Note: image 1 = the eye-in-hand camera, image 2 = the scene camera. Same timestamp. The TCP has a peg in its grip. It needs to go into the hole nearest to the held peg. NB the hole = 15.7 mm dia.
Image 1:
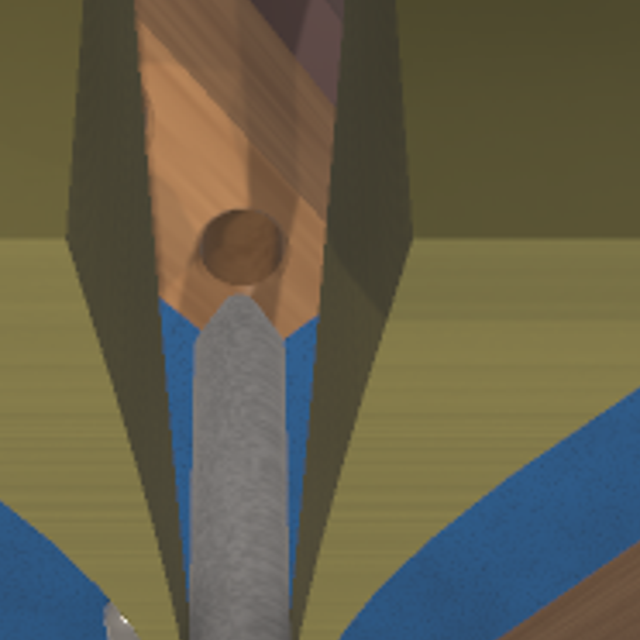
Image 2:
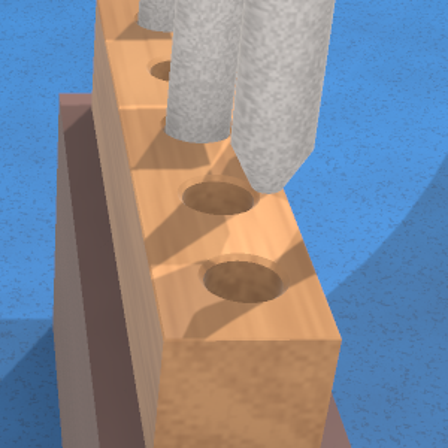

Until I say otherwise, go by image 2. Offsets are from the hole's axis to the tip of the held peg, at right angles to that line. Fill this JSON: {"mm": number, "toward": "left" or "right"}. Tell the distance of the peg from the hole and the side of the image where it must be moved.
{"mm": 2, "toward": "left"}
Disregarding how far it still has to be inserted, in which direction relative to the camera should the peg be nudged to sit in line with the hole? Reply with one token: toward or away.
toward
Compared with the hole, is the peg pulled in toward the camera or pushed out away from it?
Pushed out
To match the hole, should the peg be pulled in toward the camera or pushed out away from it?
Pulled in
